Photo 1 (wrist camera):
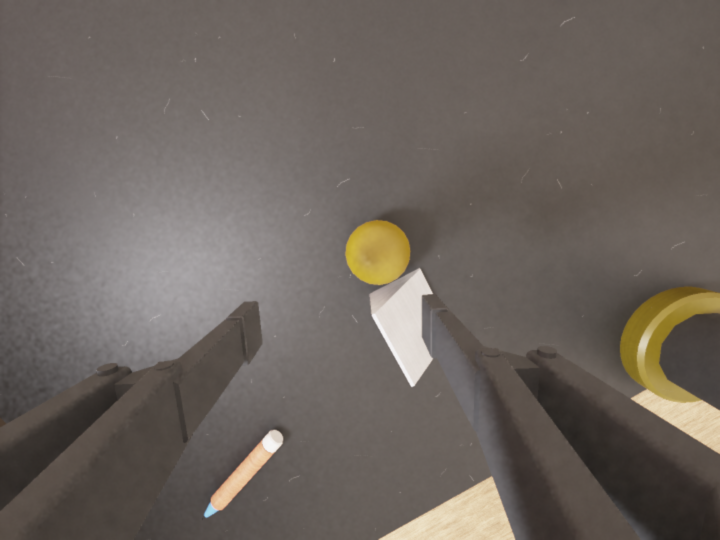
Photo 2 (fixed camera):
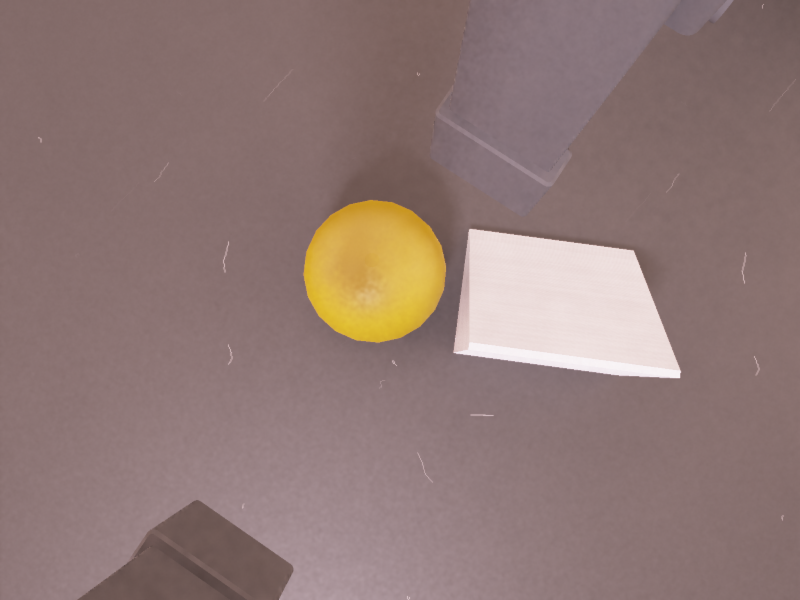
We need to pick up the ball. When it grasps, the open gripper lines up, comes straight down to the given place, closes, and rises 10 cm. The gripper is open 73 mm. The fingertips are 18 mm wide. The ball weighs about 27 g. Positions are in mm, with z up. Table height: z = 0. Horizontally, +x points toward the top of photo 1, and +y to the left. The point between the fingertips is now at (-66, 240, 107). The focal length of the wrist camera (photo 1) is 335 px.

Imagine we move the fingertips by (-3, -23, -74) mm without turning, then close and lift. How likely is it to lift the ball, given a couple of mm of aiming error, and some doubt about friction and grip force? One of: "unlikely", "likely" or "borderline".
borderline
